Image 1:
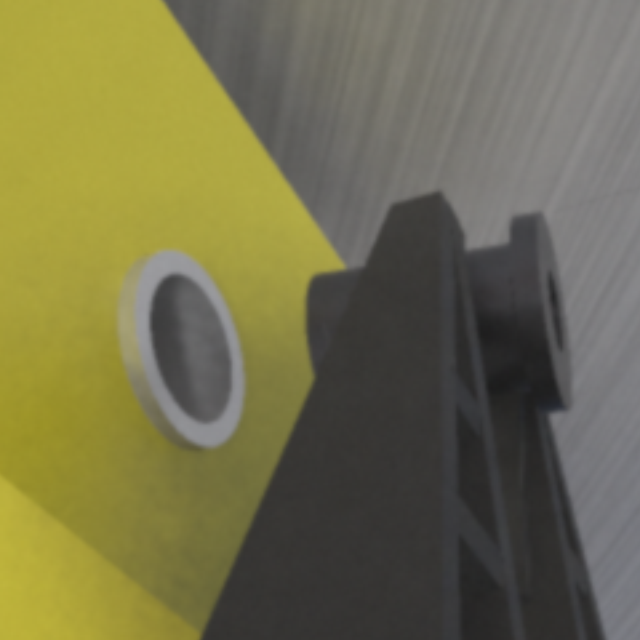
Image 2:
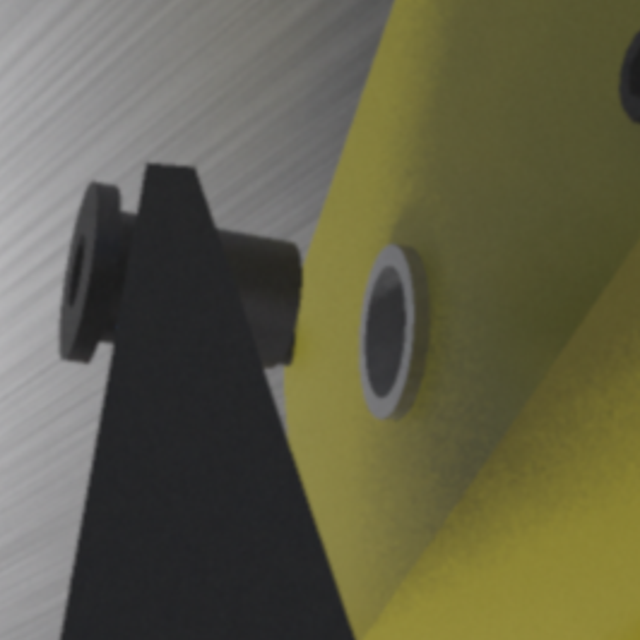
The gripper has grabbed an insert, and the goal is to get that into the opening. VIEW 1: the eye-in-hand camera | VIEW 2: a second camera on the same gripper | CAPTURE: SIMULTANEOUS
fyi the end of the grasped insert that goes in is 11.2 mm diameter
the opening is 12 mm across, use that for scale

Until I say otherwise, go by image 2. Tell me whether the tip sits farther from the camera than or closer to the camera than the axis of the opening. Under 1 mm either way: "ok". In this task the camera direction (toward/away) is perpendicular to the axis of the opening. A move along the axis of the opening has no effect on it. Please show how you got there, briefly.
Image 2: tip at [279, 305], opening at [384, 331]
Image 1: tip at [328, 344], opening at [193, 348]
Let g be the gap along the axis, d the offset away from image 2's camera, and s the offset downward in image 2
s ≈ -1.7 mm
In image 2 it looks 9.0 mm out along the axis: 0.96 g + 0.3 d = 9.0
In image 1 it looks 2.3 mm across the axis (down is positive): -0.99 d + 0.14 s = 2.3
Solving: g = 10.2 mm, d = -2.6 mm
Answer: closer
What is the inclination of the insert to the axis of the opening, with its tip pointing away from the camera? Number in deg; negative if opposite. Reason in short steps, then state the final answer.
Tip at [279, 305]
10 mm back along its center line: [167, 286]
If it were straight, that would be at [163, 297]
The difference has a component of 1.3 px closer to the camera
At about 1.3 px/mm, that's 1.3 / 1.3 = 1.0 mm
Its rear end leans asin(1.0 / 10) = 6° that way, so its tip points farther from the camera
Answer: 6
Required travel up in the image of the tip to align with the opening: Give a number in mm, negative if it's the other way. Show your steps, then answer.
Tip at [279, 305], opening at [384, 331]
Gap along the axis ≈ 10.2 mm
Pushed straight in, it lands at [394, 313]
Its miss has a component of 19.5 px up in the image
Scale that way ≈ 11.31 px/mm
Offset = 19.5 / 11.31 = 1.7 mm
Answer: -1.7
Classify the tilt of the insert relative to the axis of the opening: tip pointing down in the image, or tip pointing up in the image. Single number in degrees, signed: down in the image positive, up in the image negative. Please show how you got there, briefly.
Tip at [279, 305]
10 mm back along its center line: [167, 286]
If it were straight, that would be at [163, 297]
The difference has a component of 11.5 px up in the image
At about 11.79 px/mm, that's 11.5 / 11.79 = 1.0 mm
Its rear end leans asin(1.0 / 10) = 6° that way, so its tip points down in the image
Answer: 6
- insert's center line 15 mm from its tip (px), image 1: [519, 316]
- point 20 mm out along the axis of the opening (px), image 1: [430, 289]
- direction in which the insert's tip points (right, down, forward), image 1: [-0.98, 0.14, 0.17]
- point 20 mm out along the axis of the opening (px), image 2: [161, 317]
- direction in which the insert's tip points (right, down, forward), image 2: [0.96, 0.15, 0.21]
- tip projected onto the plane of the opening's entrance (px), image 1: [212, 372]
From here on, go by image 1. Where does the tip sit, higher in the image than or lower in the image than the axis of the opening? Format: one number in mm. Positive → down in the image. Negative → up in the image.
2.2
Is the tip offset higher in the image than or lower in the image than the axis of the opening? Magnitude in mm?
lower, 2.2 mm
